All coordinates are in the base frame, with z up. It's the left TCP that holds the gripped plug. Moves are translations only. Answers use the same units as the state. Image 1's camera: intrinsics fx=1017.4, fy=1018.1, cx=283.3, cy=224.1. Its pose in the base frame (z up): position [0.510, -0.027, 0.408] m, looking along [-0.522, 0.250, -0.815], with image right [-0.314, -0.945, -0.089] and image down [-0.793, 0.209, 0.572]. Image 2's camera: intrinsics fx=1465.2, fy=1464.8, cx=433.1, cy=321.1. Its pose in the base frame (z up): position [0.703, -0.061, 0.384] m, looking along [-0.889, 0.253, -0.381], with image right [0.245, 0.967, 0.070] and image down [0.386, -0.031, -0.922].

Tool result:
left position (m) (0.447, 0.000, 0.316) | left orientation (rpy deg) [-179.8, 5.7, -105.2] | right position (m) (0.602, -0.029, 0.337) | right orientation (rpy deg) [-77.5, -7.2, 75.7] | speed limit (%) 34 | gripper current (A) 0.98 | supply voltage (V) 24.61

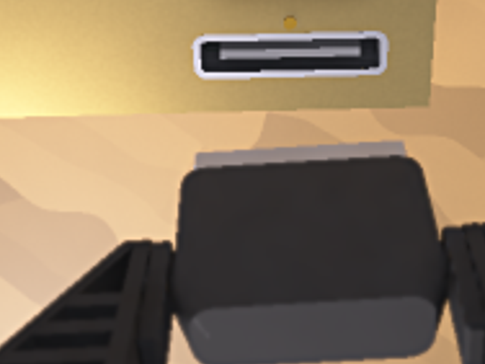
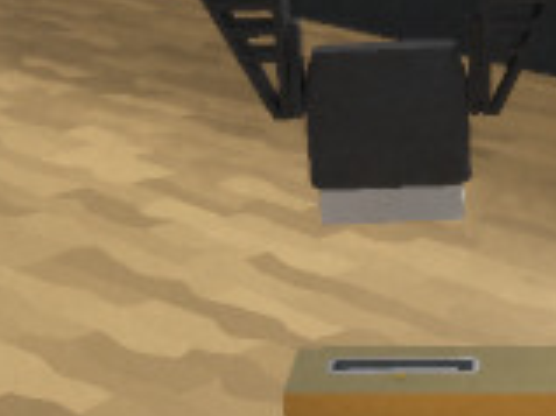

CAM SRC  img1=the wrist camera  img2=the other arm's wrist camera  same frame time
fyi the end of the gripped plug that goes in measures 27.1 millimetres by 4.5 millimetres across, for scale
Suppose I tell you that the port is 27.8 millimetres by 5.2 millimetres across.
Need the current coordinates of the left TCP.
(0.447, 0.000, 0.316)
